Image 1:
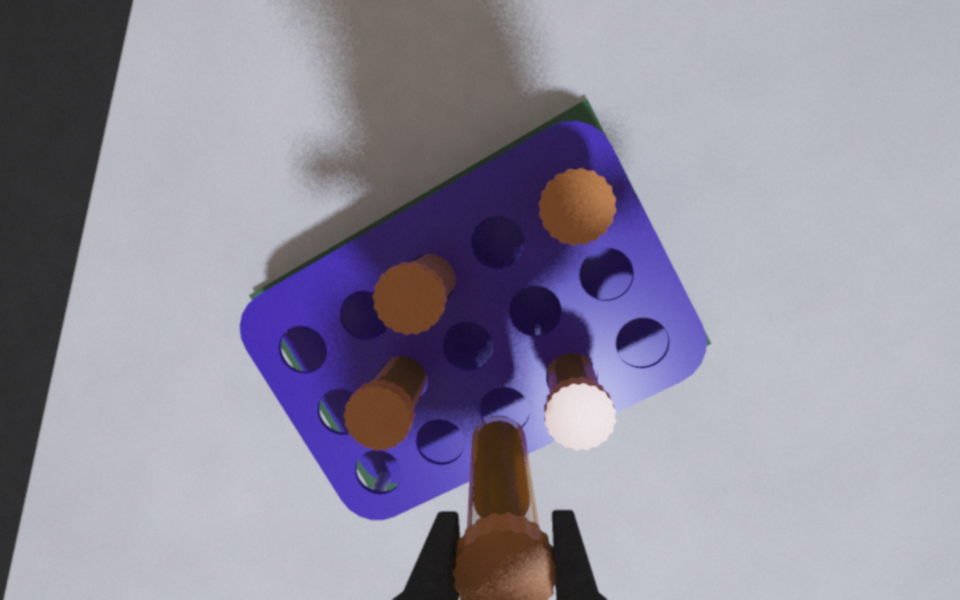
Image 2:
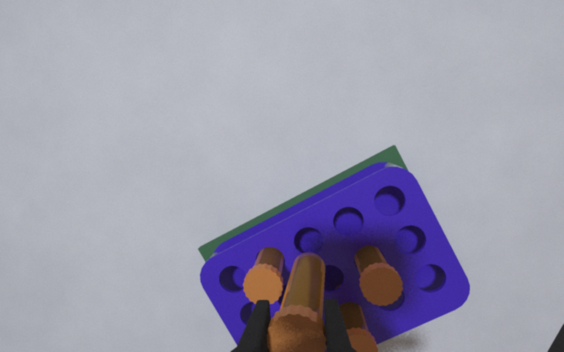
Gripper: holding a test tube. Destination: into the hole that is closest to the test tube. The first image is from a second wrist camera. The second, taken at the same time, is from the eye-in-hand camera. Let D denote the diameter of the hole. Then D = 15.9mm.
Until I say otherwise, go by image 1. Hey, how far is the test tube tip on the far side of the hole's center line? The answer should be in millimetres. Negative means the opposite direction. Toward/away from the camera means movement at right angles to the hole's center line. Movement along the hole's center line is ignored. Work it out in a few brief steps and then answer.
Image 1: tip at (498, 439), hole at (504, 410)
Image 2: tip at (309, 266), hole at (308, 241)
Let g be the gap along the axis, d the offset away from image 1's camera, and s the offset to the right in image 1
s ≈ -0.5 mm
In image 1 it looks 7.7 mm out along the axis: 0.38 g + 0.92 d = 7.7
In image 2 it looks 11.3 mm out along the axis: 0.33 g - 0.94 d - 0.13 s = 11.3
Solving: g = 26.6 mm, d = -2.6 mm
Answer: -2.6

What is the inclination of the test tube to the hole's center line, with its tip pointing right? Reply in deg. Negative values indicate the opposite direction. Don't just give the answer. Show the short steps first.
Tip at (498, 439)
50 mm back along its center line: (504, 559)
If it were straight, that would be at (483, 559)
The difference has a component of 20.9 px right
At about 5.52 px/mm, that's 20.9 / 5.52 = 3.8 mm
Its back end leans asin(3.8 / 50) = 4° that way, so its tip points left
Answer: -4

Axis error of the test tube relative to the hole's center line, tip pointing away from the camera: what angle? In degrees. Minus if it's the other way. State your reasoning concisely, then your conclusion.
If it were straight, the test tube would be seen about 25° from end-on
It's seen about 25° from end-on
Its back end leans 25 - 25 = 0°
Answer: 0
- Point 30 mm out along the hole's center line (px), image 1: (498, 454)
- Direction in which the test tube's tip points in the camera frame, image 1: [0.01, -0.19, 0.98]
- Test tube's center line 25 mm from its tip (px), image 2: (304, 293)
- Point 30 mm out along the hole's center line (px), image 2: (308, 263)
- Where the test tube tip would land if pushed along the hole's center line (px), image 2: (309, 246)
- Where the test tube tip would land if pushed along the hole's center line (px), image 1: (503, 402)
